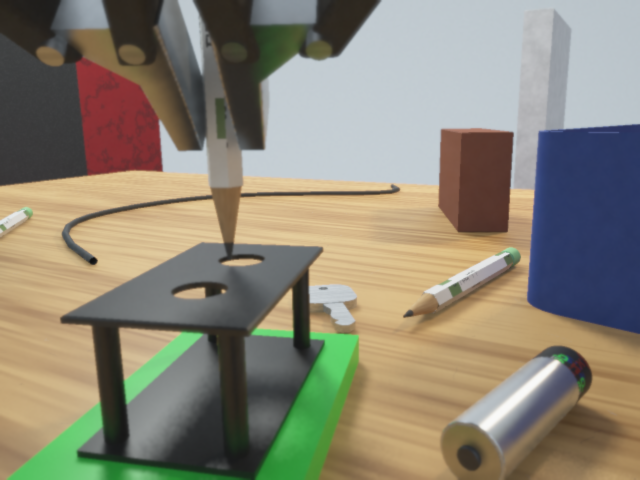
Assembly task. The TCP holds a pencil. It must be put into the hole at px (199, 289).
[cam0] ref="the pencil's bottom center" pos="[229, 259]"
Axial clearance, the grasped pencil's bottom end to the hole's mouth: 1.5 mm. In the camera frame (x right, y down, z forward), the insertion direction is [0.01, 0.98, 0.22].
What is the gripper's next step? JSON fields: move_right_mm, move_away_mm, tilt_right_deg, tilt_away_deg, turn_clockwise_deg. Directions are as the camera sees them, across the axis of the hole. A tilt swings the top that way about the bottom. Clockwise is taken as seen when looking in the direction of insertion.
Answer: {"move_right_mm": -7.1, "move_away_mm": -18.5, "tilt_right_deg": 0, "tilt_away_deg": 0, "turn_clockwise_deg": 0}

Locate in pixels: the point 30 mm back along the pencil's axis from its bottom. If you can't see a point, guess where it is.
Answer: [223, 135]

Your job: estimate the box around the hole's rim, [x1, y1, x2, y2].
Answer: [170, 281, 228, 298]

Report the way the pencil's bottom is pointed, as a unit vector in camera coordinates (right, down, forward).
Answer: [0.01, 0.98, 0.22]

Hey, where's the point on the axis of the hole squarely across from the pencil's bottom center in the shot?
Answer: [199, 283]

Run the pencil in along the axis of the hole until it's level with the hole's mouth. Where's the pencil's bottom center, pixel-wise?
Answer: [230, 265]
